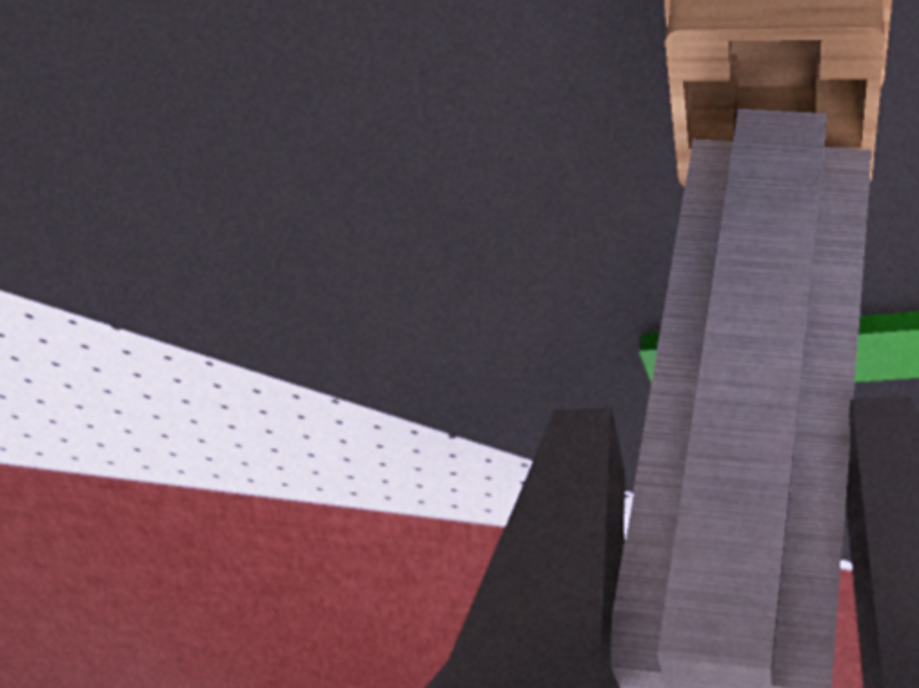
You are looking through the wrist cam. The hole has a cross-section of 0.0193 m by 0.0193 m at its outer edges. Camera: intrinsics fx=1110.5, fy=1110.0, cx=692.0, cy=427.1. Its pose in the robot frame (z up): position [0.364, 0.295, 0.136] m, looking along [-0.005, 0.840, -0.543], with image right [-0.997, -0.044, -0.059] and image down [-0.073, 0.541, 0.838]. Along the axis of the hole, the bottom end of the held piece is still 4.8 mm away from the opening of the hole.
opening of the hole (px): [774, 115]
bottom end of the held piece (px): [781, 172]
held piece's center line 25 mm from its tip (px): [757, 370]
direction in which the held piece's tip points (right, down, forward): [0.13, -0.88, 0.45]
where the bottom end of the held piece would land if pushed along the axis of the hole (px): [781, 141]
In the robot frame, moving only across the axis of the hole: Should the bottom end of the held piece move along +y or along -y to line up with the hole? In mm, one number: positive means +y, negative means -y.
-4
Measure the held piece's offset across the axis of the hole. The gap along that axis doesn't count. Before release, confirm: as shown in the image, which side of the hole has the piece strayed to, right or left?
Right
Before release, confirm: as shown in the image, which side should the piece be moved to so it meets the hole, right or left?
Left
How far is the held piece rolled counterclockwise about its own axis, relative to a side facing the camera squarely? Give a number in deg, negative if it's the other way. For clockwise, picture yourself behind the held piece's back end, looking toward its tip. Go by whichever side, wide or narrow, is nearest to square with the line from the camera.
4
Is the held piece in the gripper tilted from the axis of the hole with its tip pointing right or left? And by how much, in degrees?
right, 4°
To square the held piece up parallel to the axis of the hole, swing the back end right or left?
right
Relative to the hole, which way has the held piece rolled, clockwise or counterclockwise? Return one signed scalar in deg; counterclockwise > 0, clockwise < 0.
-1
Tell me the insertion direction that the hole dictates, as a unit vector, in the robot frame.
[0.00, 0.00, -1.00]
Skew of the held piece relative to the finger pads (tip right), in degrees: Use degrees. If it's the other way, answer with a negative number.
8
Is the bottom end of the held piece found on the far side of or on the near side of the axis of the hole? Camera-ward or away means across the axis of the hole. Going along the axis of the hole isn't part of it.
far side
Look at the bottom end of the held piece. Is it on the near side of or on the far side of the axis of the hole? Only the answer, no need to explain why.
far side
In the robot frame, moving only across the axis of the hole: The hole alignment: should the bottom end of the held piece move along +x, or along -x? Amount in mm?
+x, 1 mm
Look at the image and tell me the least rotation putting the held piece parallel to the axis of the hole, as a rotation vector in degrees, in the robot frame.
[6, -4, 0]
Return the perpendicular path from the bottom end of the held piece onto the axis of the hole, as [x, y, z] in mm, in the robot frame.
[1.2, -3.7, 0.0]
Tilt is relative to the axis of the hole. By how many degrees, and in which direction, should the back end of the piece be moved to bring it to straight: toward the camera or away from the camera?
6°, toward the camera
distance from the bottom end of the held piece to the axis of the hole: 4 mm
